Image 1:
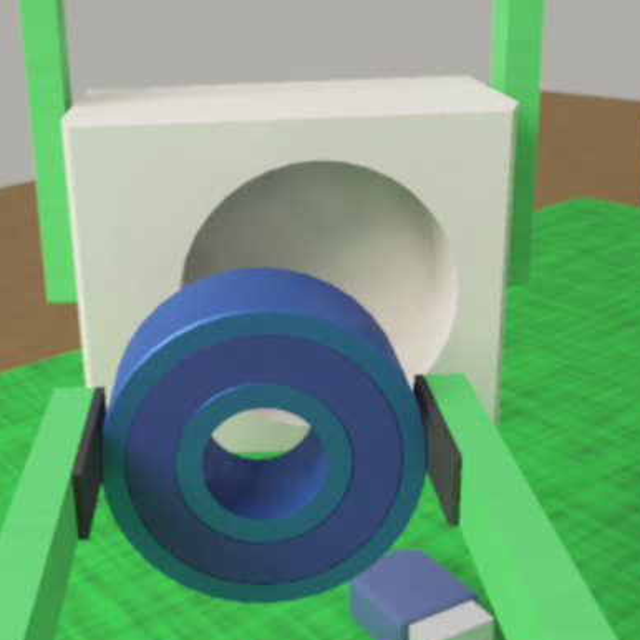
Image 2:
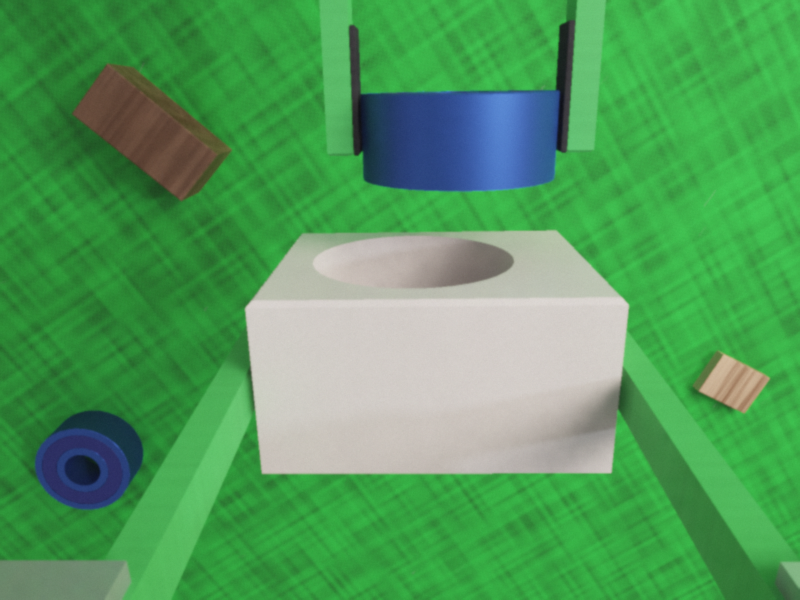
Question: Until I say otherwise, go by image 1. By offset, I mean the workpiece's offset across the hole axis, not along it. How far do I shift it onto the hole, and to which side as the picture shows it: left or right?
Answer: 12 mm to the right
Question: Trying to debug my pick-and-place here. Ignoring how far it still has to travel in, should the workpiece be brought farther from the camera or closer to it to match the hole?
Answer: Closer
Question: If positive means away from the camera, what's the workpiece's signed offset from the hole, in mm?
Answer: +10 mm
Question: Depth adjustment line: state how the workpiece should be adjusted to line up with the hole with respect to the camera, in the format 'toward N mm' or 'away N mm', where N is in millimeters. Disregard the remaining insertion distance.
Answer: toward 10 mm
